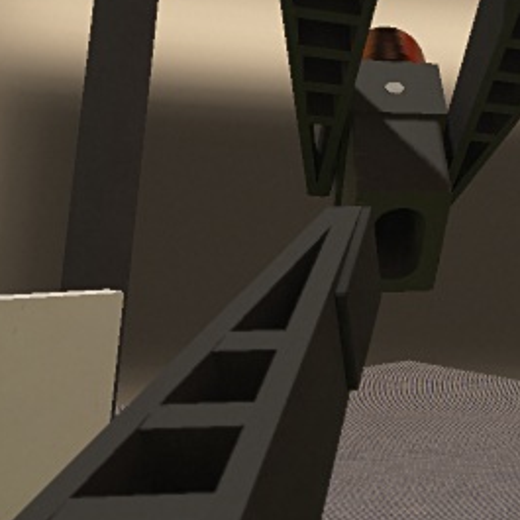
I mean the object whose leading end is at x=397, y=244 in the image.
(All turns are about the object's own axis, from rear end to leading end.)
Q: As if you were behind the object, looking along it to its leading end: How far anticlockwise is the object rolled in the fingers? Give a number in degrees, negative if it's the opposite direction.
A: -5.7

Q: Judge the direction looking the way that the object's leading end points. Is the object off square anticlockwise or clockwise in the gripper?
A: Clockwise

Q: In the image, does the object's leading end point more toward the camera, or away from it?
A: Toward
